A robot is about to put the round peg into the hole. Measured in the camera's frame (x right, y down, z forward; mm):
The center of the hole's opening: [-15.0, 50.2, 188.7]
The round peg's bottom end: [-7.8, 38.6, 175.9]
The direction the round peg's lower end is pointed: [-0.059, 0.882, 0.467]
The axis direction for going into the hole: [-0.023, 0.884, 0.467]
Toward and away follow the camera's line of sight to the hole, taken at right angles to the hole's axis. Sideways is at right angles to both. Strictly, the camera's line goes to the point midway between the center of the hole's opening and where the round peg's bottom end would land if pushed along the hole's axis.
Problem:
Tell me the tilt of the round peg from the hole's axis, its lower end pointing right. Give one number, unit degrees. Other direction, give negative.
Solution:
-2
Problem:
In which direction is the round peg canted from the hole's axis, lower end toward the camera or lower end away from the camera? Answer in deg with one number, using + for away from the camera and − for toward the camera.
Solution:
0
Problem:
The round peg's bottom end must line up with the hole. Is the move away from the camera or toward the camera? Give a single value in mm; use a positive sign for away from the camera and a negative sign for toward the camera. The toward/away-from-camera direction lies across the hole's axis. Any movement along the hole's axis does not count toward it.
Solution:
6
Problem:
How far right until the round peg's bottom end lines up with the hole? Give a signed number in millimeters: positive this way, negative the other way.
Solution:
-6
